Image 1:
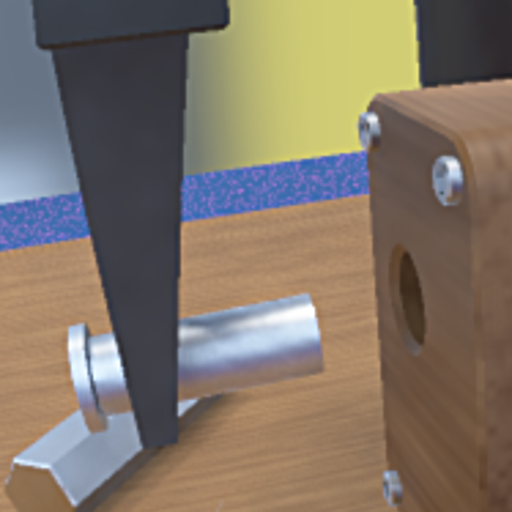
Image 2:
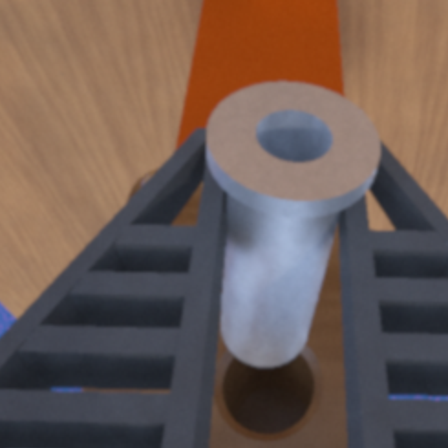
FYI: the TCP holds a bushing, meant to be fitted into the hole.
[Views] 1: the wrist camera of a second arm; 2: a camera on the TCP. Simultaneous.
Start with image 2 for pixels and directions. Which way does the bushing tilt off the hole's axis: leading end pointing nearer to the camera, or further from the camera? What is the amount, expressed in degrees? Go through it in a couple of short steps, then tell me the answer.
Leading end at (264, 325)
30 mm back along its center line: (291, 153)
If it were straight, that would be at (249, 173)
The difference has a component of 18.2 px further from the camera
At about 9.01 px/mm, that's 18.2 / 9.01 = 2.0 mm
Its back end leans asin(2.0 / 30) = 4° that way, so its leading end points nearer to the camera
So: 4° nearer
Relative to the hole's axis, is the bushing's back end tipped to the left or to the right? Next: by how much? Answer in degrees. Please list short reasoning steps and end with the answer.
Leading end at (264, 325)
30 mm back along its center line: (291, 153)
If it were straight, that would be at (249, 173)
The difference has a component of 44.3 px to the right
At about 11.79 px/mm, that's 44.3 / 11.79 = 3.8 mm
Its back end leans asin(3.8 / 30) = 7° that way, so its leading end points to the left
So: 7° right
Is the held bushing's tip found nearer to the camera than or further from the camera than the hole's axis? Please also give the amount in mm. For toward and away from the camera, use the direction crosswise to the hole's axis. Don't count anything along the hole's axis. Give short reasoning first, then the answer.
Image 2: leading end at (264, 325), hole at (268, 382)
Image 1: leading end at (316, 333), hole at (406, 299)
Let g be the gap along the axis, d the offset away from image 2's camera, and s the offset to the right in image 2
s ≈ 0.3 mm
In image 2 it looks 6.7 mm out along the axis: 0.32 g + 0.95 d - 0.01 s = 6.7
In image 1 it looks 12.7 mm out along the axis: 0.96 g + 0.06 d + 0.27 s = 12.7
Solving: g = 13.0 mm, d = 2.7 mm
So: 2.7 mm further
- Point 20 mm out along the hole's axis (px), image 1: (262, 323)
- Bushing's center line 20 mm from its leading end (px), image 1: (169, 362)
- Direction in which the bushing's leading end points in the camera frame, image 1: [0.97, -0.19, 0.16]
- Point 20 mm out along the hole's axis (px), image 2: (261, 321)
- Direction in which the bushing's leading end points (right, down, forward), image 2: [-0.10, 0.69, 0.72]
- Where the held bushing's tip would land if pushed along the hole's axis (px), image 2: (268, 363)
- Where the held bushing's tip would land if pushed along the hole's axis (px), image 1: (407, 317)
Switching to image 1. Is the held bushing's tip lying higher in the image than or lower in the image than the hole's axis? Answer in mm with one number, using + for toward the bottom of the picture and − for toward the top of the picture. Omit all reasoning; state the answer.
2.5
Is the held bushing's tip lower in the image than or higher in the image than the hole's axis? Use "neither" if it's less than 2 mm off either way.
Lower
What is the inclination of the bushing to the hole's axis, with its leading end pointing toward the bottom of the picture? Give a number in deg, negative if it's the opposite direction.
-2
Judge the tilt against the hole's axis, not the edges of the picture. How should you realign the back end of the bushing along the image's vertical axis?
Tilt it up
